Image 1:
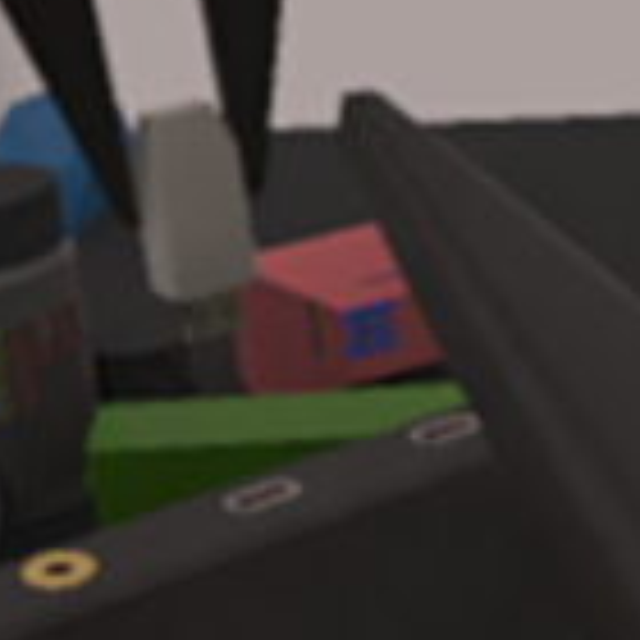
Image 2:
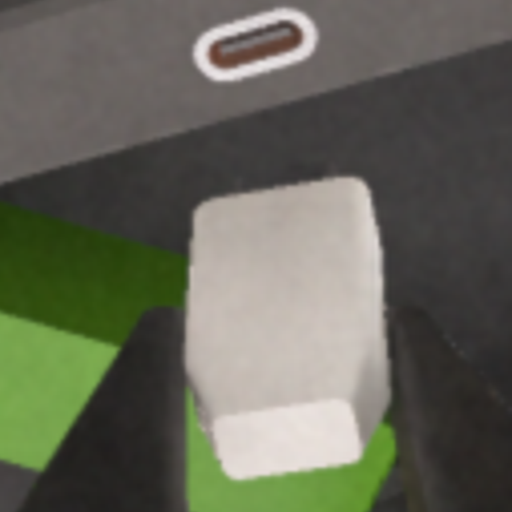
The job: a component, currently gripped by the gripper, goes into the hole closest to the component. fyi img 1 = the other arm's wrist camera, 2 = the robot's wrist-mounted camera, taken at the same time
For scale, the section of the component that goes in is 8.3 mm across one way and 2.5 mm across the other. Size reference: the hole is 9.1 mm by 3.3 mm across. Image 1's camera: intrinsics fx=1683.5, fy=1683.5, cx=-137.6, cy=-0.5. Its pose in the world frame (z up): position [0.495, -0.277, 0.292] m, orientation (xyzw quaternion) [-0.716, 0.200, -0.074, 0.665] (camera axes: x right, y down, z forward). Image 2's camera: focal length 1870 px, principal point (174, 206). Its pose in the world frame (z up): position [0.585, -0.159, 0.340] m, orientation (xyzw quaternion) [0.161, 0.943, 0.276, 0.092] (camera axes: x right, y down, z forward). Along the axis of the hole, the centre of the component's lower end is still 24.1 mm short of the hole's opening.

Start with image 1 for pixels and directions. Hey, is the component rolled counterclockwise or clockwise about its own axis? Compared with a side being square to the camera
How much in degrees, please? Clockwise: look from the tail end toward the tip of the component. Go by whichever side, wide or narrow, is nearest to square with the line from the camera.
Hard to tell from this view: somewhere between 4° clockwise and 30° counterclockwise. I'd look again from closer, or from another side.
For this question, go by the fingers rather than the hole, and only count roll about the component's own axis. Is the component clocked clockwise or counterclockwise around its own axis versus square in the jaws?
Counterclockwise
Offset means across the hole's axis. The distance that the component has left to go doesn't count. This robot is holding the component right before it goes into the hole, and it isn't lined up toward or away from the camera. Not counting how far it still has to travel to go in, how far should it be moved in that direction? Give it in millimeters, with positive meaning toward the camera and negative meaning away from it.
-2.1 mm
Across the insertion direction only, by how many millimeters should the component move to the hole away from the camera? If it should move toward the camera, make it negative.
+2.1 mm
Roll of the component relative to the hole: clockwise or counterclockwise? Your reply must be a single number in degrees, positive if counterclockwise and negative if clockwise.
-7
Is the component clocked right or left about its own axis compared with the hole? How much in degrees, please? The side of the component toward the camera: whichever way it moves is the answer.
Left, 7°
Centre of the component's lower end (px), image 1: (214, 335)
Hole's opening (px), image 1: (262, 495)
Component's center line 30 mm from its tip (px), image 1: (176, 121)
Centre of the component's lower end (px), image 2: (287, 178)
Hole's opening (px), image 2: (255, 45)
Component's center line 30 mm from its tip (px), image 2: (287, 421)
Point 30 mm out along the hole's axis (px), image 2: (235, 232)
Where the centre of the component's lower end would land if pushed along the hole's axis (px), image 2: (296, 33)
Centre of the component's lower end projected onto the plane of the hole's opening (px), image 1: (238, 504)
